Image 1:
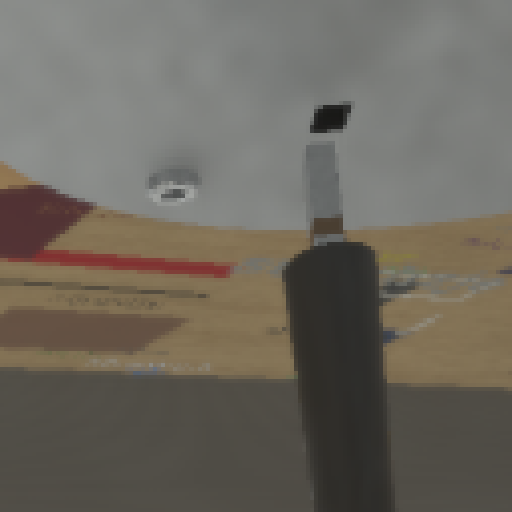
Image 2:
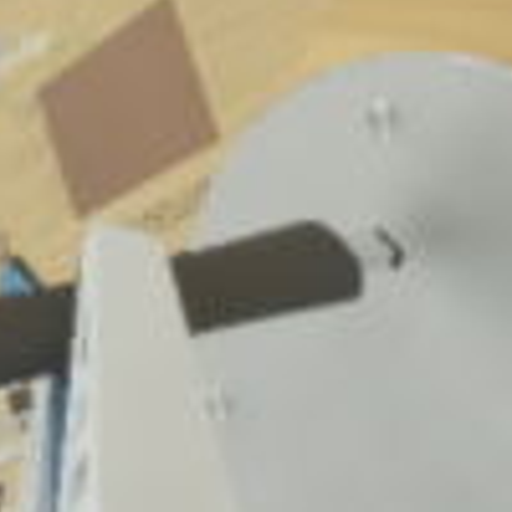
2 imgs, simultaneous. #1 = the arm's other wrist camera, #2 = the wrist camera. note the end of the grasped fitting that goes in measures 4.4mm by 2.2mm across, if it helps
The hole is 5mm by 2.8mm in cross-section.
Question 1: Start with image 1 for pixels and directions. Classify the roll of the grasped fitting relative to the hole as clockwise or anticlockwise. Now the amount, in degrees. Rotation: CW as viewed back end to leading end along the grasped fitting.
Hard to tell from this view: somewhere between 24.0° clockwise and 8.0° anticlockwise. I'd look again from closer, or from another side.

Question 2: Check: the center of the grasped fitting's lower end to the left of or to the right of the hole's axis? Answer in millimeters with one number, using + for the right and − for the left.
-1.3

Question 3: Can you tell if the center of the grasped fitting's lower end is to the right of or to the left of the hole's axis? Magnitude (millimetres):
Left, 1.3 mm

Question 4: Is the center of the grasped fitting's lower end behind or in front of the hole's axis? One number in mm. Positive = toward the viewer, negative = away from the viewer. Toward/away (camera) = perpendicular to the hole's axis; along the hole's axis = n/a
0.8

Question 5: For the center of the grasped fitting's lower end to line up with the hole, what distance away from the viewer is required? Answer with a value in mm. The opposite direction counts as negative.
0.8

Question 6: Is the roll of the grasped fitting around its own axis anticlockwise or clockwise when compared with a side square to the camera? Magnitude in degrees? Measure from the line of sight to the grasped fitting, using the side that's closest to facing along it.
Unclear from this view: probably between 28.0° clockwise and 5.0° anticlockwise. A closer look or another angle would help.

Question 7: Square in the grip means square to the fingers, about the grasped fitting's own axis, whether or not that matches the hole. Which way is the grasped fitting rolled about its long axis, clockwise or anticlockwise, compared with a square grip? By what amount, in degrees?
Hard to tell from this view: somewhere between 11.0° clockwise and 22.0° anticlockwise. A closer look or another angle would help.

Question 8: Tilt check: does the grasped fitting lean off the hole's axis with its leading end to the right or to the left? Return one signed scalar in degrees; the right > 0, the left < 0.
0.9
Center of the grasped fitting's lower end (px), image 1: [317, 154]
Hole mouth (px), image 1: [330, 118]
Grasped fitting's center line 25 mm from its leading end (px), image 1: [350, 468]
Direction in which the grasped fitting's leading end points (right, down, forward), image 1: [-0.07, -0.99, 0.14]
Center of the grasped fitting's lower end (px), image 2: [378, 247]
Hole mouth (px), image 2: [386, 248]
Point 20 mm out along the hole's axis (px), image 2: [268, 278]
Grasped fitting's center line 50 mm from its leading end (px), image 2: [33, 332]
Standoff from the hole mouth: 3.0 mm
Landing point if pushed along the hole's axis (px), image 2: [395, 243]
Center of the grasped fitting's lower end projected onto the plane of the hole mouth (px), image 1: [313, 117]

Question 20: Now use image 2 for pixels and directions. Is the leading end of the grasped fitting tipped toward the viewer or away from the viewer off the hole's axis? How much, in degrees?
Away, 1.4°

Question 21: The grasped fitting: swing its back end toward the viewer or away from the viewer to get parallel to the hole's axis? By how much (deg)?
Away, 1.4°
